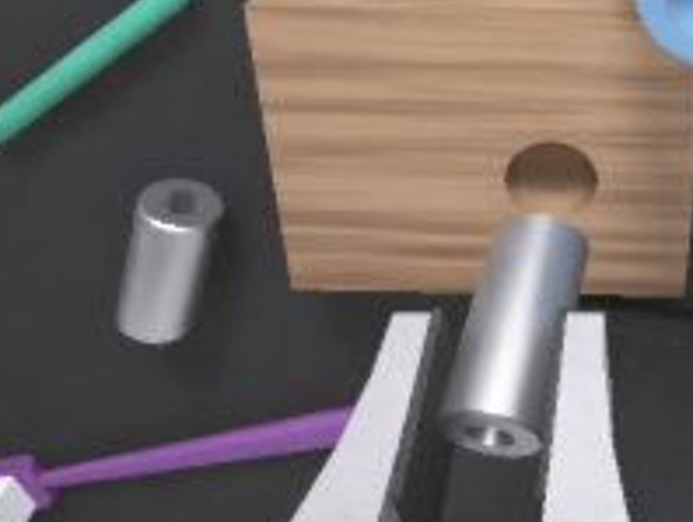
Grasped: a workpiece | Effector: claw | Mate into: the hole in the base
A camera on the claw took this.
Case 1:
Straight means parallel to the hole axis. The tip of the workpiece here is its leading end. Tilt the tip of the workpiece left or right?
Left
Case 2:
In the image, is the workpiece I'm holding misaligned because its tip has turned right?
Yes
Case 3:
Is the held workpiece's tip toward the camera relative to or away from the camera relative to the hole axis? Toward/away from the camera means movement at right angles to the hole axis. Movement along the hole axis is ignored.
toward
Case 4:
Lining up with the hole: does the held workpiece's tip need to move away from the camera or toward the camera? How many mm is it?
away, 6 mm
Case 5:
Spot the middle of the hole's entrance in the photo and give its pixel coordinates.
(551, 180)
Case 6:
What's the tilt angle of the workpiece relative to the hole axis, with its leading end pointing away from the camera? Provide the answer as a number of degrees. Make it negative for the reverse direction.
-20.3
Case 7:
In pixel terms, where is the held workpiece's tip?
(542, 240)
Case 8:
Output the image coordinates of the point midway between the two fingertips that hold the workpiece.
(508, 350)
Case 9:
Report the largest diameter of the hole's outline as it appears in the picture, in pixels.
93 px
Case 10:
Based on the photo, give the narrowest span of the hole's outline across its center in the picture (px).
75 px
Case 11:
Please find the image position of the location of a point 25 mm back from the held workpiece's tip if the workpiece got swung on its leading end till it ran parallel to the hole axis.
(526, 389)
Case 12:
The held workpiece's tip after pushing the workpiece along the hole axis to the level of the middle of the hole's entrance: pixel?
(552, 147)
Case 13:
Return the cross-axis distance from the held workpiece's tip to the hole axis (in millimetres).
6 mm
